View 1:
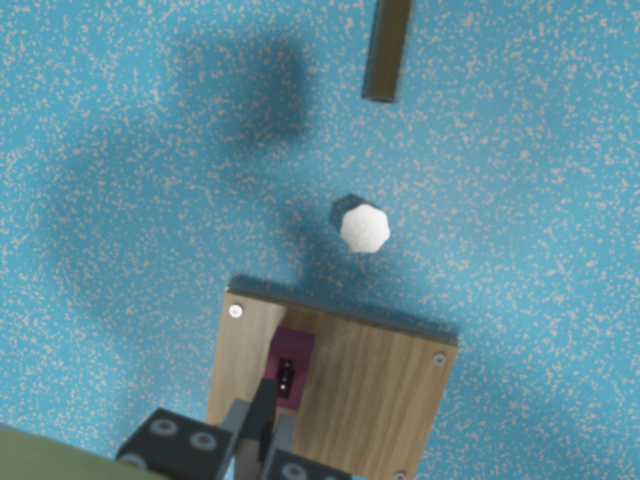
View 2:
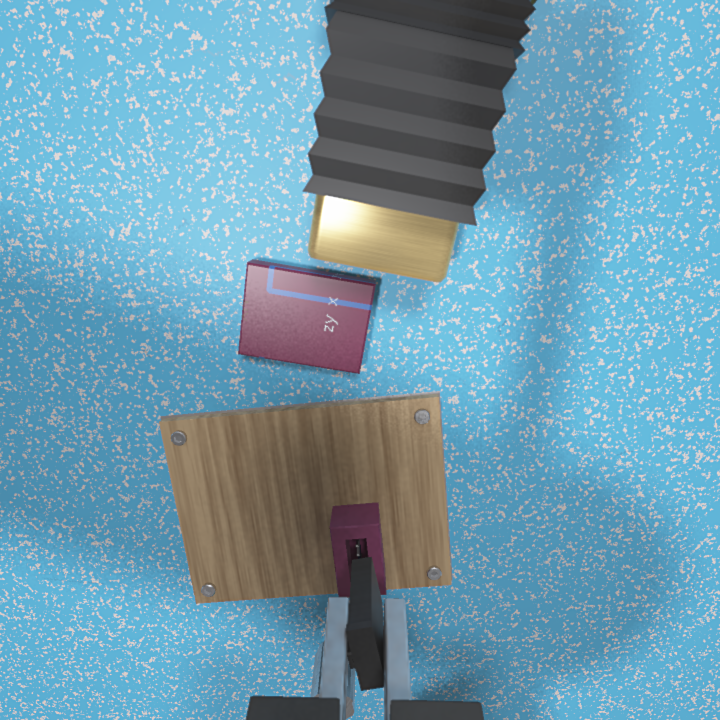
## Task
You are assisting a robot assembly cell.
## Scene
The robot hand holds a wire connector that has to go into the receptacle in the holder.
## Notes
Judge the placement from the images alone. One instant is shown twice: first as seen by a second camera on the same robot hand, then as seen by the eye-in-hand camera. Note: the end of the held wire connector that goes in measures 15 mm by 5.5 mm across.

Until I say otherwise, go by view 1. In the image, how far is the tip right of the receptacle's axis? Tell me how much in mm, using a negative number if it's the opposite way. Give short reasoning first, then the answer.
Tip at (269, 398), receptacle at (284, 378)
Gap along the axis ≈ 10.1 mm
Pushed straight in, it lands at (275, 379)
Its miss has a component of 8.0 px left
Scale that way ≈ 2.93 px/mm
Offset = 8.0 / 2.93 = 2.7 mm
=> -2.7
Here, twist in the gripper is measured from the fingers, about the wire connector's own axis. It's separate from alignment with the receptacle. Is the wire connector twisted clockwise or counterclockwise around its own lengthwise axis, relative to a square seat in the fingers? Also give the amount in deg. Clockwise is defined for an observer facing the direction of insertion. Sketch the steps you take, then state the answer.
Across its tip, its midline runs from (260, 397) to (277, 399)
Square in the fingers, that would run from (260, 395) to (277, 401)
So it's rolled about 12° counterclockwise
=> counterclockwise, 12°
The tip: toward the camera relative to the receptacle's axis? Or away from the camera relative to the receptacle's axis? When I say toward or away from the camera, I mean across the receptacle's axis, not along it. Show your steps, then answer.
View 1: tip at (269, 398), receptacle at (284, 378)
View 2: tip at (367, 581), receptacle at (358, 562)
Let g be the gap along the axis, d the offset away from view 1's camera, and s the offset to the right in view 1
s ≈ -2.7 mm
In view 1 it looks 7.0 mm out along the axis: 0.59 g + 0.81 d + 0.01 s = 7.0
In view 2 it looks 4.7 mm out along the axis: 0.58 g - 0.81 d + 0.03 s = 4.7
Solving: g = 10.1 mm, d = 1.3 mm
=> away
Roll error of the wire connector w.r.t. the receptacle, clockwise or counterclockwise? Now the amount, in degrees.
counterclockwise, 6°
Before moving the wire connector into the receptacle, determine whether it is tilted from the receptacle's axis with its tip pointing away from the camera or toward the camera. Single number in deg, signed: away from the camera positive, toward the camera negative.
0
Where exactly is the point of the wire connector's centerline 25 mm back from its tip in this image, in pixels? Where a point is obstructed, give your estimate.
(247, 461)
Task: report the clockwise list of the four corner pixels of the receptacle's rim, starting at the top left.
(279, 356), (297, 360), (289, 400), (271, 395)
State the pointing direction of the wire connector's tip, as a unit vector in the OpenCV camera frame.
[0.10, -0.26, 0.96]
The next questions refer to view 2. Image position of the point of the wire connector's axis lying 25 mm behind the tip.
(366, 653)
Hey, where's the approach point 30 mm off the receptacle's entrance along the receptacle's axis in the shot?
(355, 641)
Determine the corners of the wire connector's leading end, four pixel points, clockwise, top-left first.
(351, 559), (371, 555), (382, 602), (363, 605)
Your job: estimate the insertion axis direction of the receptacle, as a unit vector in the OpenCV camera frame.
[0.02, -0.23, 0.97]
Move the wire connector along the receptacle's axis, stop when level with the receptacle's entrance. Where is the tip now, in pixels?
(367, 558)
